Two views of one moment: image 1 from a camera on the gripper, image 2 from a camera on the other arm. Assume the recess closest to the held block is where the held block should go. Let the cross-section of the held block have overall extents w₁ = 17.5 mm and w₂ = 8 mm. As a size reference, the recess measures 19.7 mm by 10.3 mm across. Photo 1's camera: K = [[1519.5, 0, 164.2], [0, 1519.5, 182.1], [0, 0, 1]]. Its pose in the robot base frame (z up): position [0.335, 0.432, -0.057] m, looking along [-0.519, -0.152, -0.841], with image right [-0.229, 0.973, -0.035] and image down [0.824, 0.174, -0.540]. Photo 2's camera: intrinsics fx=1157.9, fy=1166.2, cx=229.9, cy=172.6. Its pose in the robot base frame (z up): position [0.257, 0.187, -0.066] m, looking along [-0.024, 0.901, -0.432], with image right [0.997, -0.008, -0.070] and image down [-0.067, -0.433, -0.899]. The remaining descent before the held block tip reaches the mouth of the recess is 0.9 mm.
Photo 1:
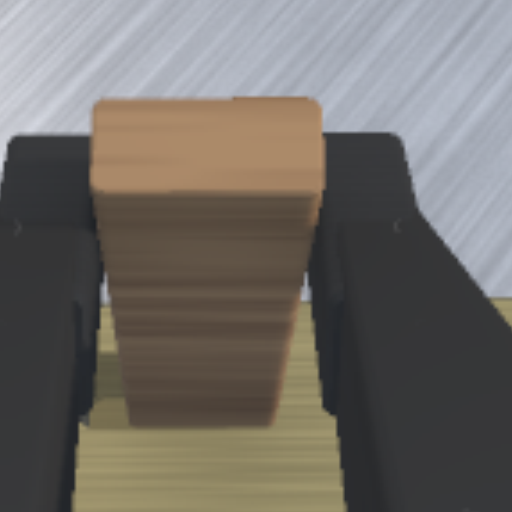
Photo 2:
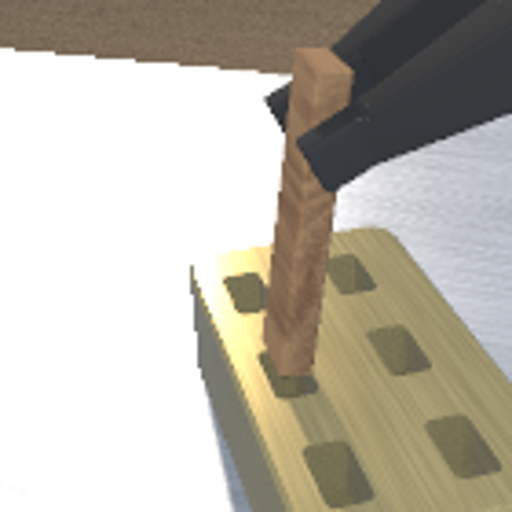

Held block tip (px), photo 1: [201, 395]
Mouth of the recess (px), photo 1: [161, 389]
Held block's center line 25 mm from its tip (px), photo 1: [203, 332]
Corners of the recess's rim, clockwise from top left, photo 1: [81, 352], [243, 350], [245, 428], [78, 430]
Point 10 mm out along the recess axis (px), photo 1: [158, 352]
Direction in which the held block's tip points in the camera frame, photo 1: [0.02, 0.39, 0.92]
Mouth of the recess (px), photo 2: [287, 372]
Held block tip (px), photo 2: [286, 356]
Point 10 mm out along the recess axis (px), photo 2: [285, 335]
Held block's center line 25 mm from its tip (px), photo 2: [298, 260]
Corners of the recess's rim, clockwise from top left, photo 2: [255, 352], [296, 344], [321, 392], [277, 401]
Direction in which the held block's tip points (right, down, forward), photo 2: [-0.09, 0.92, 0.38]
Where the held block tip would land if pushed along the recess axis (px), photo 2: [286, 359]
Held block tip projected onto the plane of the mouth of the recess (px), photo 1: [202, 398]
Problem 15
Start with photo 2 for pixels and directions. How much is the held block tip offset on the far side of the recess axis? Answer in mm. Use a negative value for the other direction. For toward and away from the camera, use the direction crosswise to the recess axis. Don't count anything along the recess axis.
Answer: 5.0
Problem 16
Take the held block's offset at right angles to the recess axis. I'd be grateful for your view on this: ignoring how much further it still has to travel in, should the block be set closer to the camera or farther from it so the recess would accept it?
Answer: closer
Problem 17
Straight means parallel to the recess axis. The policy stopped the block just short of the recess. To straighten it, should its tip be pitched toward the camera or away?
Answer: Its tip should be pitched away from the camera.
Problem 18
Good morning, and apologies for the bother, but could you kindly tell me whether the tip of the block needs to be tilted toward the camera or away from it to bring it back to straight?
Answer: Away
